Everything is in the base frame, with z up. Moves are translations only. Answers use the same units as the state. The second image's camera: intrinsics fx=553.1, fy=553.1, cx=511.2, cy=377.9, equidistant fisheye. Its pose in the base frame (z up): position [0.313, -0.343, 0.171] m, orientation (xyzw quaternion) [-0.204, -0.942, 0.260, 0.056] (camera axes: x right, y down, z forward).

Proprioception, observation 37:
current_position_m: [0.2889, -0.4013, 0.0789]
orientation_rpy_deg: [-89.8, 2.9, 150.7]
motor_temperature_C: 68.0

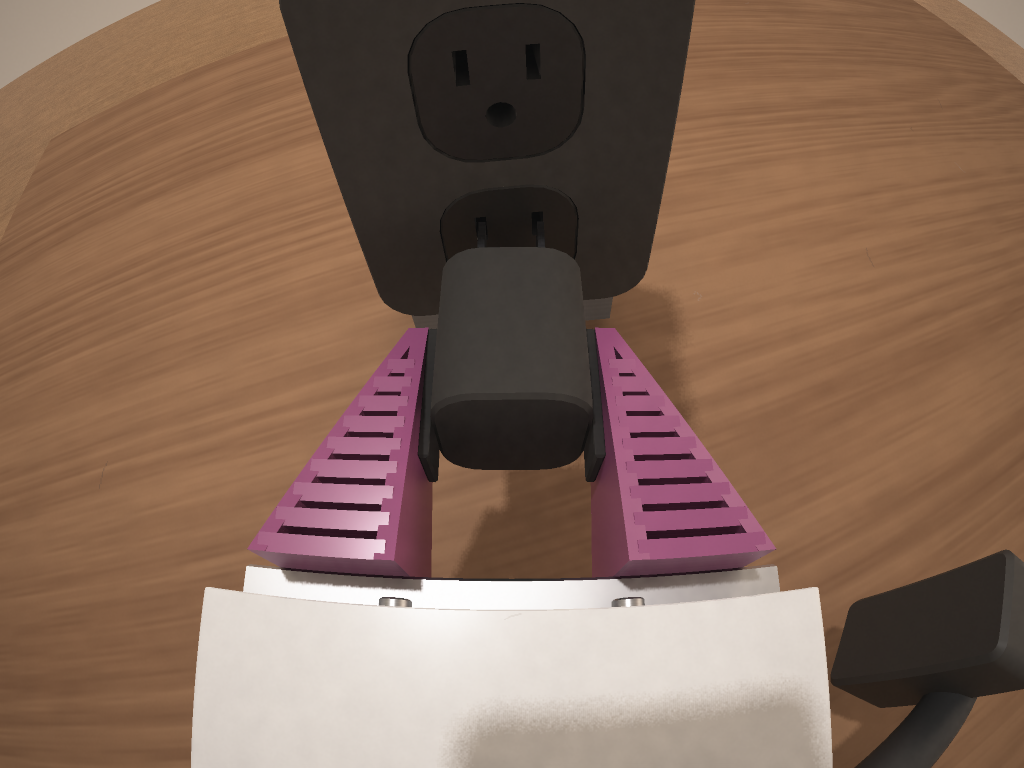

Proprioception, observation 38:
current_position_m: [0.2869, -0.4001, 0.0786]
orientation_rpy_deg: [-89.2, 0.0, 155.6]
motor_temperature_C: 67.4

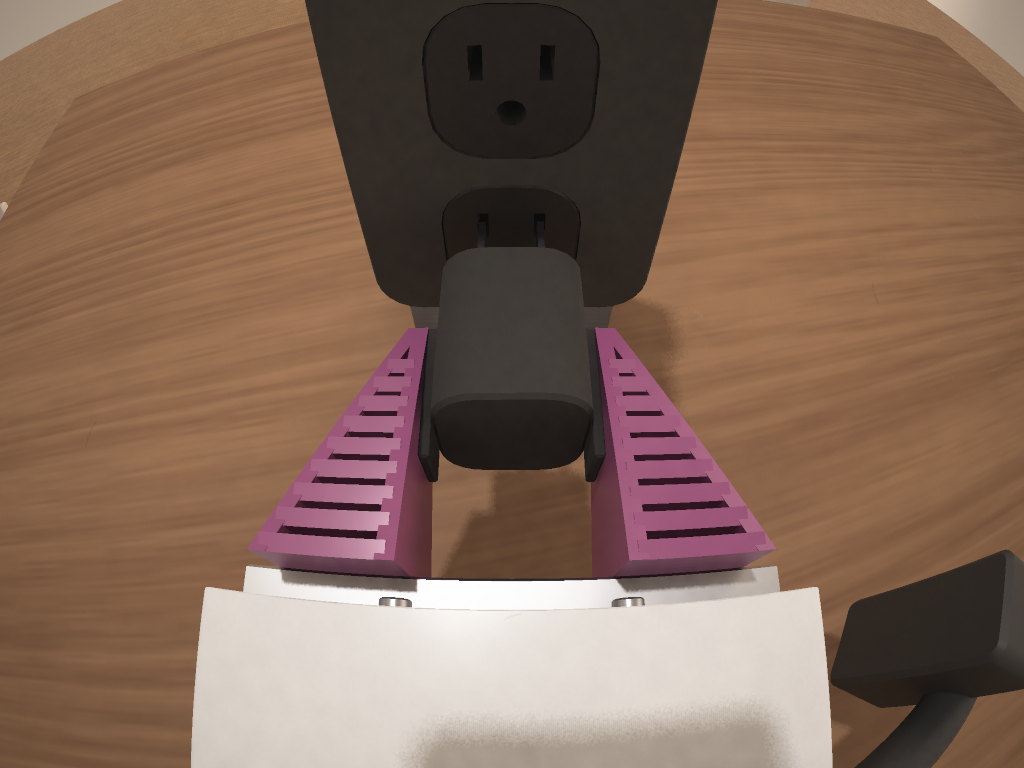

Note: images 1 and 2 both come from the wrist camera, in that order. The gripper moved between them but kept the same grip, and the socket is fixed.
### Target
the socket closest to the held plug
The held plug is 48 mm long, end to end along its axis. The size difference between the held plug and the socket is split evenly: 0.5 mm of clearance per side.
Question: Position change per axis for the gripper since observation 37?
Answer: [-0.0020, 0.0012, -0.0003]
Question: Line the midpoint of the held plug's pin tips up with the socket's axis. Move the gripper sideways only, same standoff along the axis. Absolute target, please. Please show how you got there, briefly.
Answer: Now at [0.2869, -0.4001, 0.0786]
Move by [0.0000, 0.0000, -0.0003]
x: 0.2869 + 0.0000 = 0.2869
y: -0.4001 + 0.0000 = -0.4001
z: 0.0786 - 0.0003 = 0.0783
=> [0.2869, -0.4001, 0.0783]
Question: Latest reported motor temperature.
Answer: 67.4 C
